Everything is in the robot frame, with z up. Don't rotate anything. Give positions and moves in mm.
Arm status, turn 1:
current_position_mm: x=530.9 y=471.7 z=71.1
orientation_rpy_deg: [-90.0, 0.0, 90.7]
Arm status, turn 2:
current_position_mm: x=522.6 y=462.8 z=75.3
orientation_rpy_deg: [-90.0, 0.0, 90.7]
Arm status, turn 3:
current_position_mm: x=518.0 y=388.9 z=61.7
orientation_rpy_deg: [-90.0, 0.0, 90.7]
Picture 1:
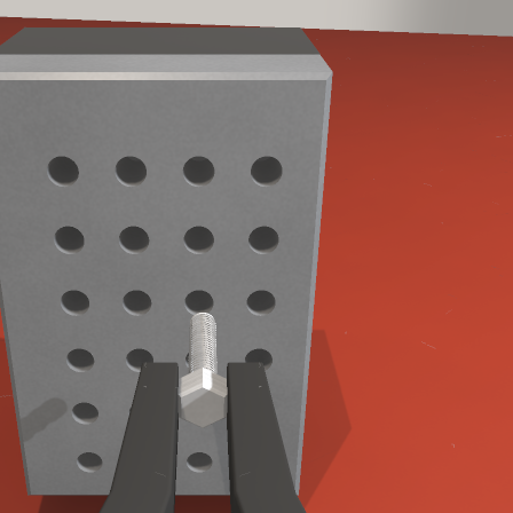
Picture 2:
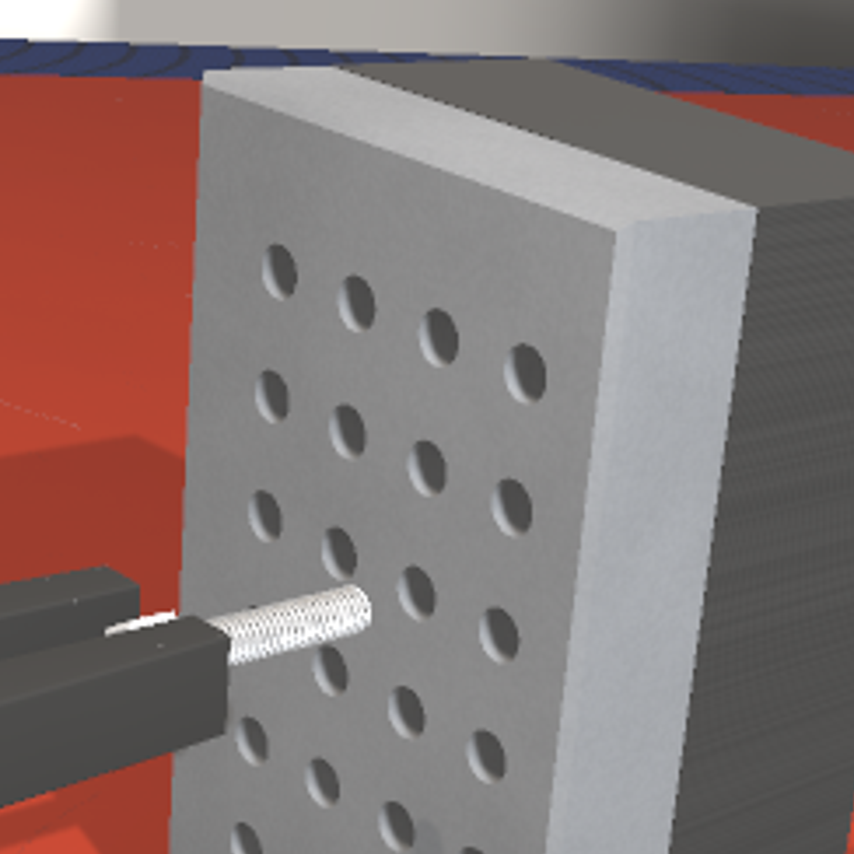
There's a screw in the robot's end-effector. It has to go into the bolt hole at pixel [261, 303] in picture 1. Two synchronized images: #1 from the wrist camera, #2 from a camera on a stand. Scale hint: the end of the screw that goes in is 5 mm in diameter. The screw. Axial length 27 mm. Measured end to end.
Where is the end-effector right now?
x=518.0 y=388.9 z=61.7
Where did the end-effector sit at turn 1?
x=530.9 y=471.7 z=71.1
